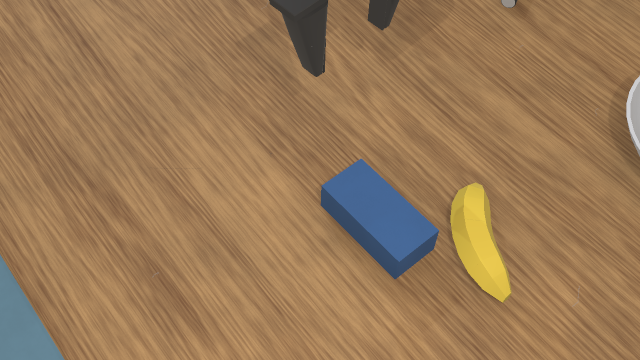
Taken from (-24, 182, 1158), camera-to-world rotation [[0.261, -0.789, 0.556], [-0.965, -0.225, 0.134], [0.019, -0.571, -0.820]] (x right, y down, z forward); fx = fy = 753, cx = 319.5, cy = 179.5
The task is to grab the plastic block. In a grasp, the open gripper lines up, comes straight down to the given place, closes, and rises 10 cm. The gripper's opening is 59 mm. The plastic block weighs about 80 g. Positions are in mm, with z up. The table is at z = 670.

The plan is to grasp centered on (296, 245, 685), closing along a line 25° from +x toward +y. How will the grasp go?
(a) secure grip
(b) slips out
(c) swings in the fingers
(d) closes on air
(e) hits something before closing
e
